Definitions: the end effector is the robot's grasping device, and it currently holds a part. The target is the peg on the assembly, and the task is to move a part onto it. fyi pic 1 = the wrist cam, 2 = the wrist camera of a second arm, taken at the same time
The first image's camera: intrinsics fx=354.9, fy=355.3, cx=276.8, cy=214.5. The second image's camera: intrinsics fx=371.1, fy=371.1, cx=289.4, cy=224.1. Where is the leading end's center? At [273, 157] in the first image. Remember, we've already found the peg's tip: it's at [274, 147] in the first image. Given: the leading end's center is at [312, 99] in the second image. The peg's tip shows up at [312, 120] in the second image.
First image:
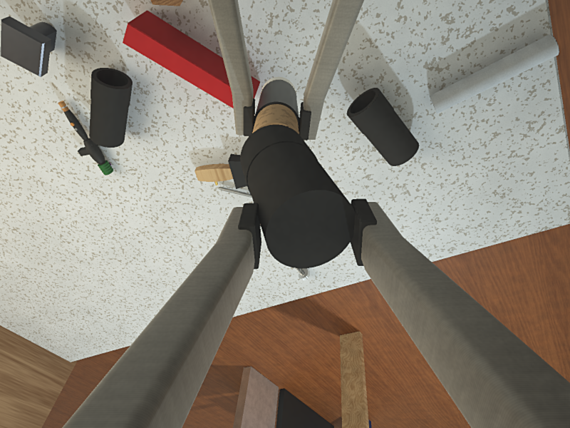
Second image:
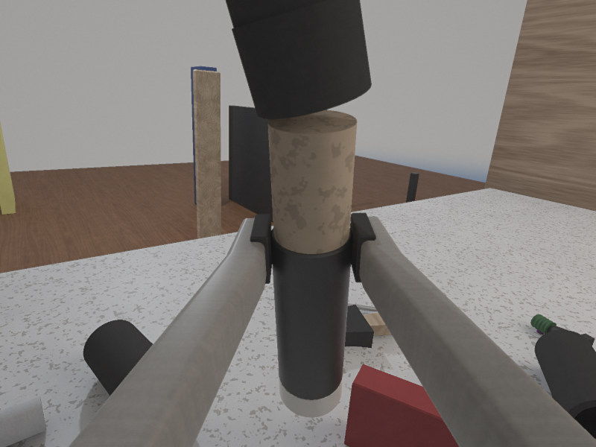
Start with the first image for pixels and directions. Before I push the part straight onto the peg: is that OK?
Not yet. Tilt the part's back end 13° to the left, pivoting on its leading end. Move the part 3 mm toward the viewer. Then guide it straight on.
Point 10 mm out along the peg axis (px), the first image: [274, 155]
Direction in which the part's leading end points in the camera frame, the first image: [-0.21, -0.52, 0.83]
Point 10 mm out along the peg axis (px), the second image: [312, 80]
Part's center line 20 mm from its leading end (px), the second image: [294, 14]
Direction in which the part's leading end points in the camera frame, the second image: [0.25, 0.84, 0.48]
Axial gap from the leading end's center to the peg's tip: 5 mm
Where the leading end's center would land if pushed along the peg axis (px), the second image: [312, 117]
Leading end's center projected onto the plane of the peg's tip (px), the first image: [273, 153]
